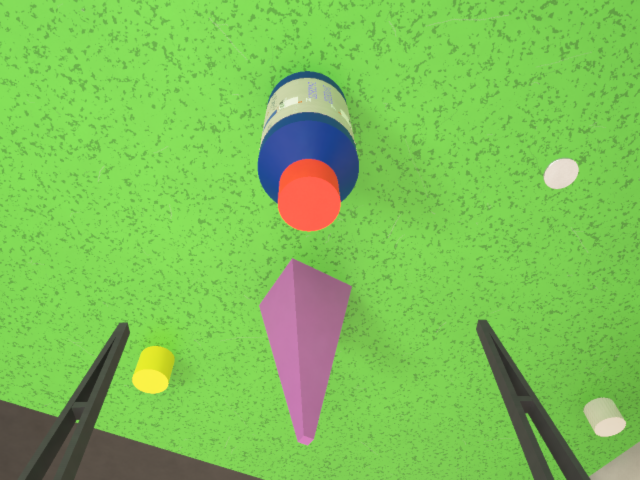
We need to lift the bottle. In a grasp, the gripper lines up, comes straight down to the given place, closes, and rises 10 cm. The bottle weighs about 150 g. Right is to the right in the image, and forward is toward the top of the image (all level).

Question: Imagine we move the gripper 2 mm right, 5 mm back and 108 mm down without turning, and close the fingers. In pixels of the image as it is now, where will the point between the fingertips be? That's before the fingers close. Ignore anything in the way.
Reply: (308, 179)

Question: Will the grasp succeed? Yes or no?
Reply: Yes

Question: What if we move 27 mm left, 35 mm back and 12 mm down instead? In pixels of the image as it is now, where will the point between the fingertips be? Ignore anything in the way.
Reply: (232, 375)

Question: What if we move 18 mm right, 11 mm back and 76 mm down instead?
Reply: (346, 224)

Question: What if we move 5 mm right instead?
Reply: (322, 325)

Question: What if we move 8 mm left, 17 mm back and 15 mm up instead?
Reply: (279, 402)
